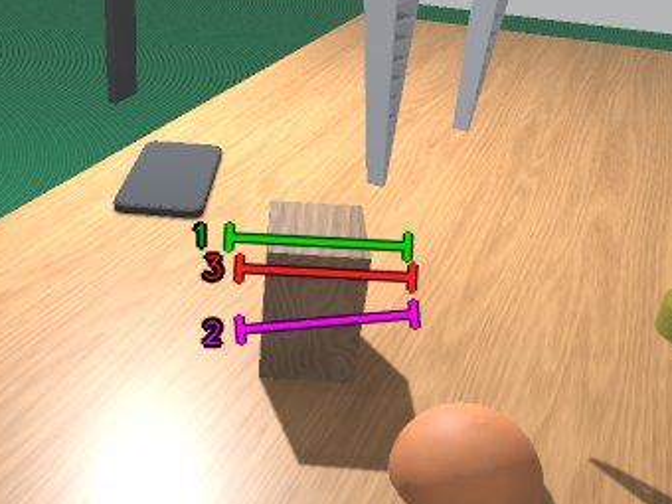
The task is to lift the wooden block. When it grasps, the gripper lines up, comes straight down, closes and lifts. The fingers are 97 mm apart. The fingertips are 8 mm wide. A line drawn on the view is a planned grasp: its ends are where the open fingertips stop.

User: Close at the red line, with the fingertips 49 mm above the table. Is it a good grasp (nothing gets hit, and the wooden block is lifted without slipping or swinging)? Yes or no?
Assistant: Yes
